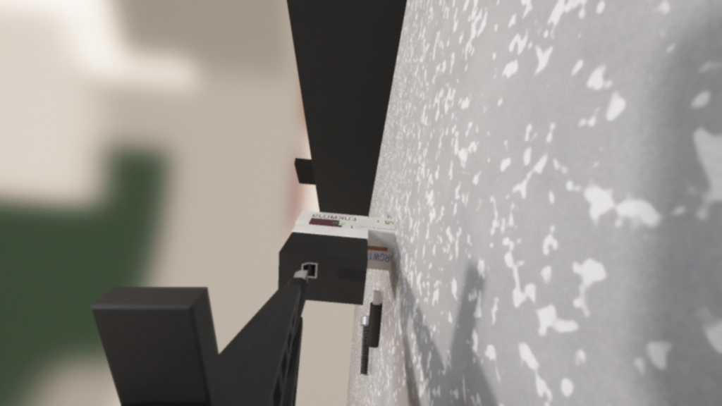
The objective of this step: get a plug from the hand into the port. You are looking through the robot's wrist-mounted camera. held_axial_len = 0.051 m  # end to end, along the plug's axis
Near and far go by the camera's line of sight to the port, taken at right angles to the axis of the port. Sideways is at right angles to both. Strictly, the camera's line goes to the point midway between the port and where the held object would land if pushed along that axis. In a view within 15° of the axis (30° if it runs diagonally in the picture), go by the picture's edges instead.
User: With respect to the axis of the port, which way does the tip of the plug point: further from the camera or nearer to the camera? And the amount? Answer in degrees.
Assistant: nearer, 2 degrees
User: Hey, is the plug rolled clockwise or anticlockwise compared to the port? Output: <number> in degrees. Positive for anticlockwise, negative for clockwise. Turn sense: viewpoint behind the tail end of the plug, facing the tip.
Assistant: +5
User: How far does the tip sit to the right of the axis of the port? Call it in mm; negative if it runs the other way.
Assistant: -2.9
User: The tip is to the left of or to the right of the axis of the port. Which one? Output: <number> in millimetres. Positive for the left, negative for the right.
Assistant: +2.9
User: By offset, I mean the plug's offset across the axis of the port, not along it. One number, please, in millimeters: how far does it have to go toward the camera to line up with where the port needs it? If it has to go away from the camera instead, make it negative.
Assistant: -1.1 mm
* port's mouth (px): (309, 270)
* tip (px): (301, 276)
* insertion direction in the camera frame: [0.01, -0.26, 0.97]
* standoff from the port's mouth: 11.7 mm
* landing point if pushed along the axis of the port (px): (305, 267)
